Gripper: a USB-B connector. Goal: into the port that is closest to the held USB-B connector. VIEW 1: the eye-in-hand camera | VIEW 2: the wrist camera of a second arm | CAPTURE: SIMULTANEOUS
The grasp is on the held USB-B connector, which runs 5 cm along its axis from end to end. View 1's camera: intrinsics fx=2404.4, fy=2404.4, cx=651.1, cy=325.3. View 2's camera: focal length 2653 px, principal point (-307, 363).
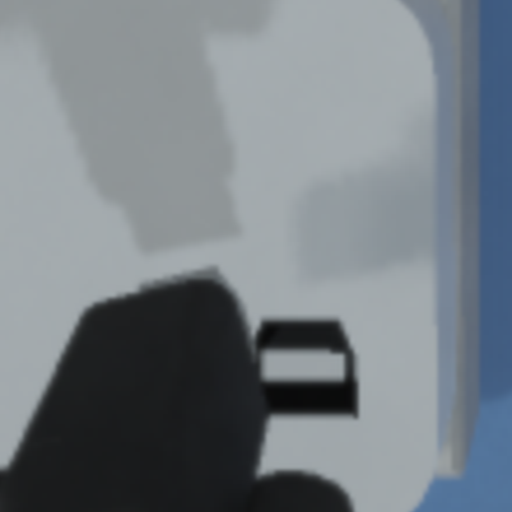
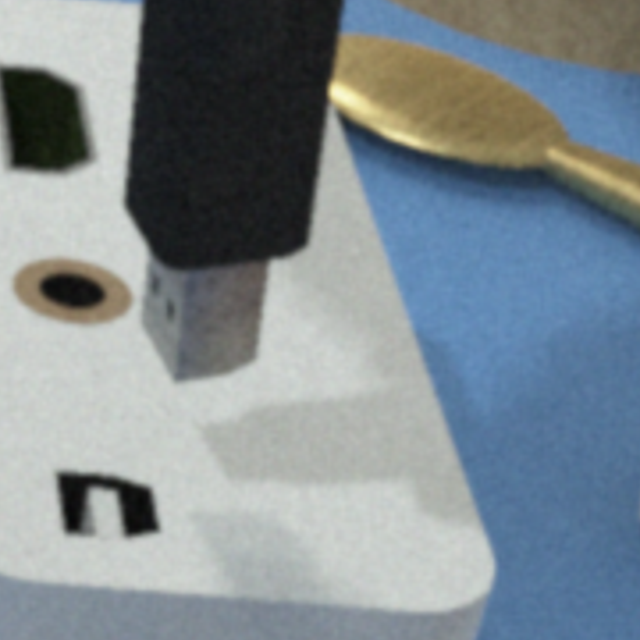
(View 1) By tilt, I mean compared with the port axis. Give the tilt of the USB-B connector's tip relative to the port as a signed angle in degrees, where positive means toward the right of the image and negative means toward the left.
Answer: -4°

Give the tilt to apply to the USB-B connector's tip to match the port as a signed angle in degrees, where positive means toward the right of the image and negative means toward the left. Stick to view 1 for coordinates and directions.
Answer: +4°

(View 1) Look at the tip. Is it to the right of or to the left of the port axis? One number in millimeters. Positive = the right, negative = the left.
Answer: -6.3

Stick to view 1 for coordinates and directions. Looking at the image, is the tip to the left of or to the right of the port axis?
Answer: left

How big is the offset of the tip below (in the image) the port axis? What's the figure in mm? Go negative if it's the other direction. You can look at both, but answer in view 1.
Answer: -6.2

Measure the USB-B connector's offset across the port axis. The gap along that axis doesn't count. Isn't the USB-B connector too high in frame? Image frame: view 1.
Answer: Yes

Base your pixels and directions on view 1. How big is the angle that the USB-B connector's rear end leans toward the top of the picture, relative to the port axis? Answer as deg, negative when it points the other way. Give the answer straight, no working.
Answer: -6

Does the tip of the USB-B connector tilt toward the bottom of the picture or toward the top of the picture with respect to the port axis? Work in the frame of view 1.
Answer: up

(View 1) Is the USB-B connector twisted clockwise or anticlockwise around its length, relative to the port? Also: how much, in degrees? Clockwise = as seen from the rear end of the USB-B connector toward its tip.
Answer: anticlockwise, 13°

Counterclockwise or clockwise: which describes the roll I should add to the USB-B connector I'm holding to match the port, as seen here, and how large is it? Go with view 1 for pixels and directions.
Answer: Clockwise, 13°.

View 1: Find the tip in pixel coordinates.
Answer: (191, 320)

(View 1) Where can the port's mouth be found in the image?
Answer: (301, 368)

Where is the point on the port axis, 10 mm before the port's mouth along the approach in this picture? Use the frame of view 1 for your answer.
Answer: (283, 398)

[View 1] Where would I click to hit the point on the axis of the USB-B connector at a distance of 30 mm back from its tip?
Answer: (143, 467)

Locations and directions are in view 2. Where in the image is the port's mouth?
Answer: (107, 505)

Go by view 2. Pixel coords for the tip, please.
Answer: (200, 348)

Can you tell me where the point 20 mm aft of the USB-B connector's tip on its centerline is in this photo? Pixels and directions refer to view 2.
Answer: (225, 140)

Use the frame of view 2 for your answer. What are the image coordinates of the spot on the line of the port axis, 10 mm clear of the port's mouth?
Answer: (128, 404)

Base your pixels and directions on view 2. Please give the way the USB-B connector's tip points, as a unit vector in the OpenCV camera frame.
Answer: [0.02, 0.78, 0.62]

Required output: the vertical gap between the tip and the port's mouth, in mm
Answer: 11.6 mm

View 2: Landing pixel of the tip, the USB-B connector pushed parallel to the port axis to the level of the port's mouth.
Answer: (174, 465)

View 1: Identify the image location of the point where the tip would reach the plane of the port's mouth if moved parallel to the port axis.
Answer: (218, 290)
